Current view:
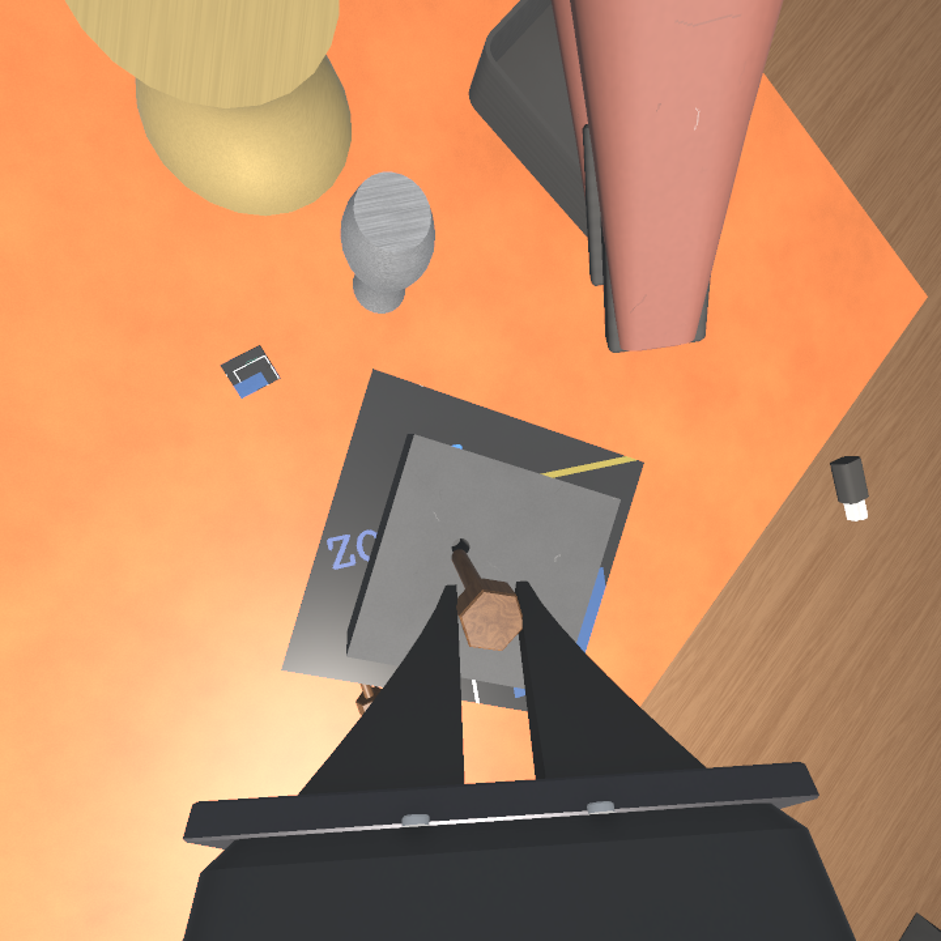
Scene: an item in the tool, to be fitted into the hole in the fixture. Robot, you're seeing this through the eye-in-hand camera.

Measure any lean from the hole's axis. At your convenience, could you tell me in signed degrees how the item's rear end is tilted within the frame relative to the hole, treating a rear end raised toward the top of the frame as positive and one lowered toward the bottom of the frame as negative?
-2°
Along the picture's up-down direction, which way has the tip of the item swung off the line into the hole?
Upward
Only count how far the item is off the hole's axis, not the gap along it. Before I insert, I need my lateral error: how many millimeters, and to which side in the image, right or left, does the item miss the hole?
1 mm, left
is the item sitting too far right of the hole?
no
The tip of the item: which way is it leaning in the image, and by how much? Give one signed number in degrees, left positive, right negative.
-3°
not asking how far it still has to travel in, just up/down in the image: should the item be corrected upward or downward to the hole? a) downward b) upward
b
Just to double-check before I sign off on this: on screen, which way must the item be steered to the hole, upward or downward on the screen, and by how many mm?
Upward, 3 mm
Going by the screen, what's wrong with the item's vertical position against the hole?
It's low
